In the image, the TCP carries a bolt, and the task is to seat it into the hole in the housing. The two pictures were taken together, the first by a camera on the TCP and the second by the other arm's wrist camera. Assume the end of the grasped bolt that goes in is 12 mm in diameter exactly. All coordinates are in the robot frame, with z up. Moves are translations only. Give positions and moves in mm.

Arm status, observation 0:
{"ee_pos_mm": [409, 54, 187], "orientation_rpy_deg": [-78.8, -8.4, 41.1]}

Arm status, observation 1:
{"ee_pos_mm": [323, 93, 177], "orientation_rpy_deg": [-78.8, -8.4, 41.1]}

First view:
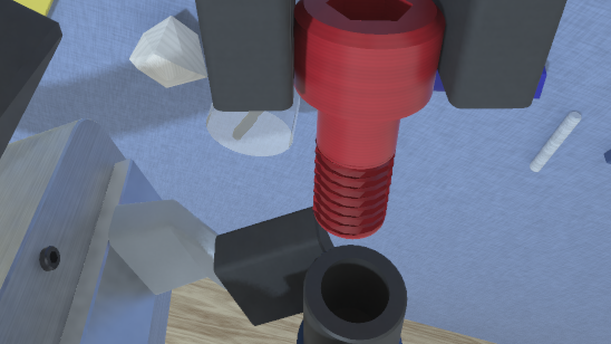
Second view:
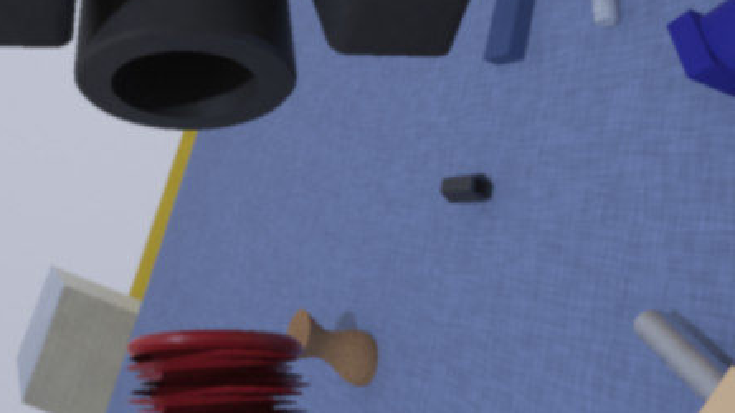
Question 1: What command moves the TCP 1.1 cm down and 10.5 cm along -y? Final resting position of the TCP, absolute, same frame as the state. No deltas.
[323, -12, 166]

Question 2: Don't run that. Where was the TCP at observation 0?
[409, 54, 187]
